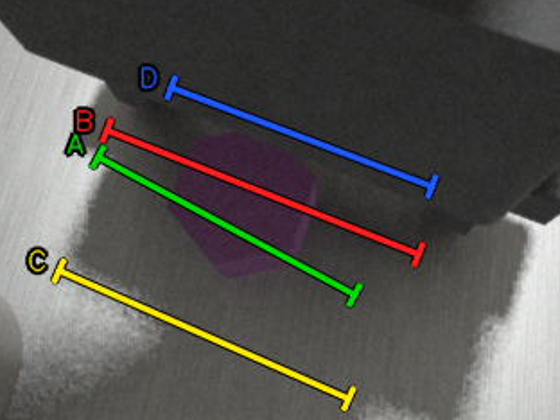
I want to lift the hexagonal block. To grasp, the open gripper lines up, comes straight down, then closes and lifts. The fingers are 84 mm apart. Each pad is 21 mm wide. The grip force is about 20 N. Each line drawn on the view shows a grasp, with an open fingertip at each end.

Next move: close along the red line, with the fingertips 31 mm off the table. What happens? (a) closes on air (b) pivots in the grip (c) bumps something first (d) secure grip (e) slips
a
